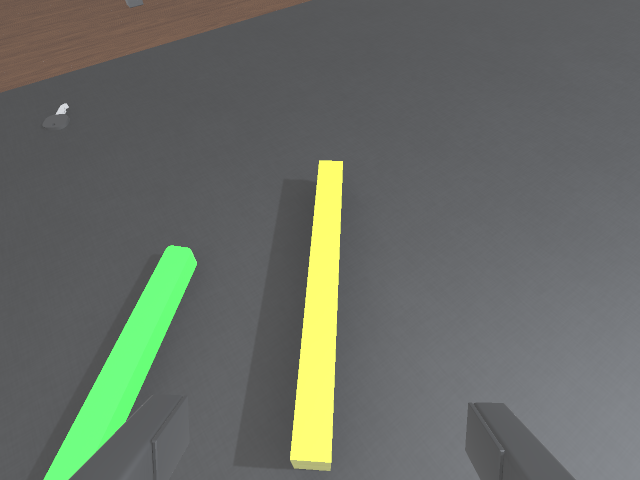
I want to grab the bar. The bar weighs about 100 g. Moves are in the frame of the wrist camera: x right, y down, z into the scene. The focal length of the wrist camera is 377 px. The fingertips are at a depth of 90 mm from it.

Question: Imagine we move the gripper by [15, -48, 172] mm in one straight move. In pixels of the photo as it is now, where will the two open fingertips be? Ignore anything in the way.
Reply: [296, 232] and [391, 233]

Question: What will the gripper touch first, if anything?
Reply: Nothing
